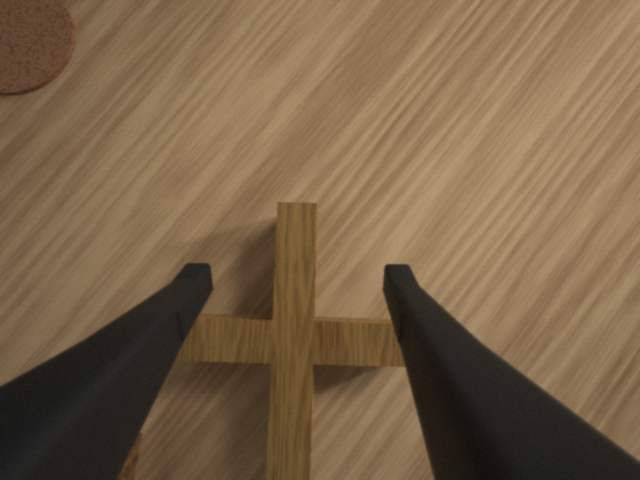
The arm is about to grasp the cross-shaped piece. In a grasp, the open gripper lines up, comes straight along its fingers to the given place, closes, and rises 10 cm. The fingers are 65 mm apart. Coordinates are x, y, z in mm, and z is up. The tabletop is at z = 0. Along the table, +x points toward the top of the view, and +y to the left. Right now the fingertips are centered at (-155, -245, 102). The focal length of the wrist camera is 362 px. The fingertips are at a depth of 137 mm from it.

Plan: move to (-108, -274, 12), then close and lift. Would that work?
No

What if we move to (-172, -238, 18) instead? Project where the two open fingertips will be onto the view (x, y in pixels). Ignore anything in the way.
(241, 309) and (349, 310)

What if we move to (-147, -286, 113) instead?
(319, 252) and (503, 253)

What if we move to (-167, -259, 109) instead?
(245, 311) and (427, 313)

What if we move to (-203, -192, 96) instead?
(75, 403) and (244, 405)

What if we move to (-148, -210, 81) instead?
(149, 263) and (296, 264)

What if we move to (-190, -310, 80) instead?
(376, 360) and (529, 361)

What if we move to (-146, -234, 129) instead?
(152, 245) and (361, 246)

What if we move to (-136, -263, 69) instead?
(273, 240) and (409, 240)
